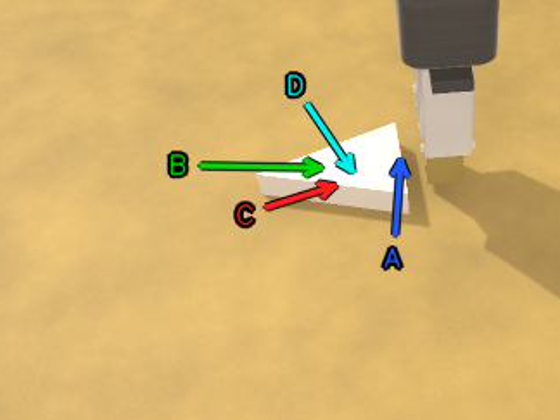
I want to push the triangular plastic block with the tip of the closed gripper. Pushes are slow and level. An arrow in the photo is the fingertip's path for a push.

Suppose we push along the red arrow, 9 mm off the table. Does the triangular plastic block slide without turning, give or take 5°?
No.
